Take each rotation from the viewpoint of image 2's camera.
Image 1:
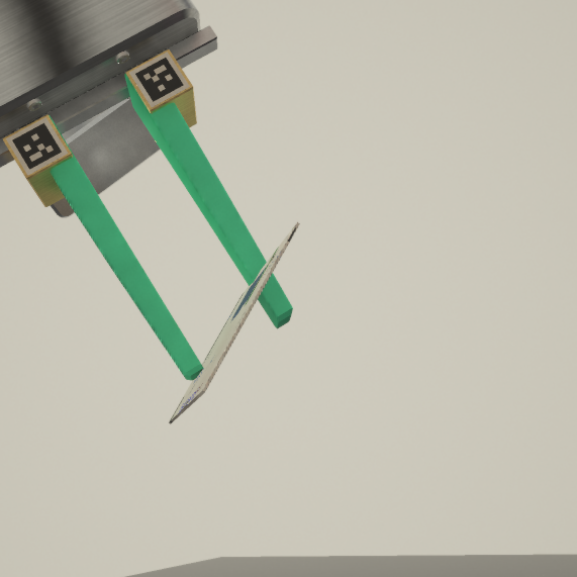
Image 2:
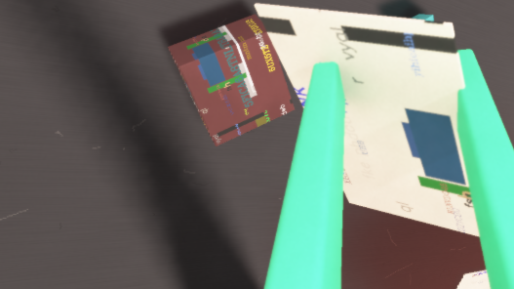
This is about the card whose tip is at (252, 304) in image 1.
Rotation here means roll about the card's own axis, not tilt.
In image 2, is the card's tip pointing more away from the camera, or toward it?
Away
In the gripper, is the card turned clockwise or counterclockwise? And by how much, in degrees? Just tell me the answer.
29 deg clockwise
